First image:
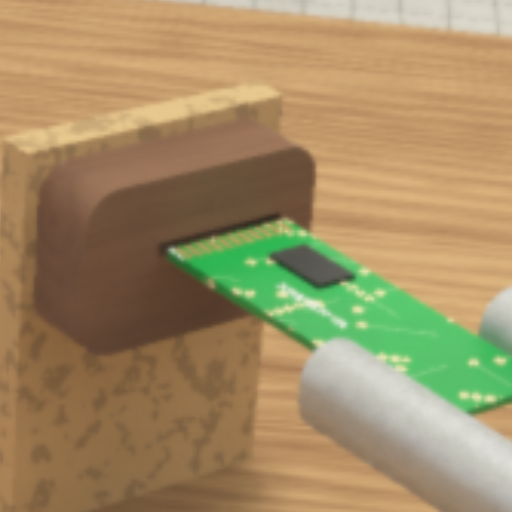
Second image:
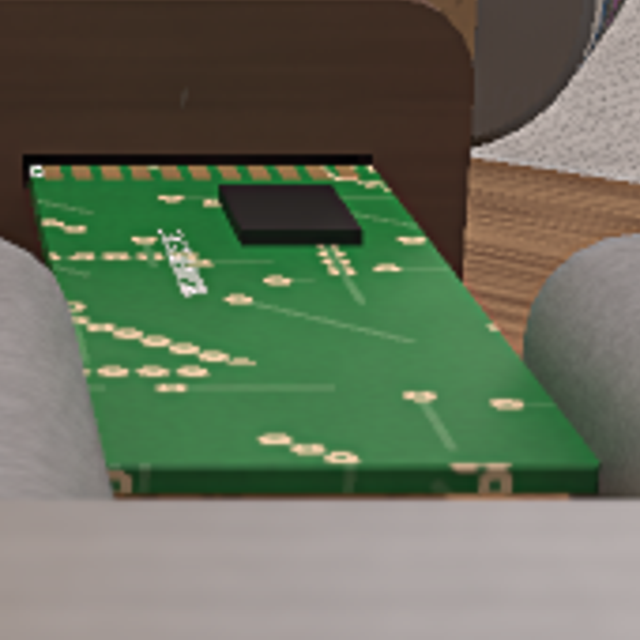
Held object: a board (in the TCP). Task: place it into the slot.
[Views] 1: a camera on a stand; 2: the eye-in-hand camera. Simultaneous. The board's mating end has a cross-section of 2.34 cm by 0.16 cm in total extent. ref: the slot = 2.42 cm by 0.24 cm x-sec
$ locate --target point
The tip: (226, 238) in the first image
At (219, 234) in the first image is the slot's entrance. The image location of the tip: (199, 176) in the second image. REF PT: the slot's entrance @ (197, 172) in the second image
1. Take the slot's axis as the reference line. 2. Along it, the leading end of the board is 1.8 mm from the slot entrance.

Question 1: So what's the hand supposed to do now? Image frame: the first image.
It's lined up and straight, so slide it straight in.
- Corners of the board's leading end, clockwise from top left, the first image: (167, 249), (285, 218), (284, 227), (166, 258)
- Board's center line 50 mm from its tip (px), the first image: (438, 370)
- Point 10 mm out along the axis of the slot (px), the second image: (213, 206)
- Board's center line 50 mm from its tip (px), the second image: (308, 399)
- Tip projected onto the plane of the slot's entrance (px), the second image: (197, 170)
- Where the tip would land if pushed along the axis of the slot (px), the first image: (219, 234)
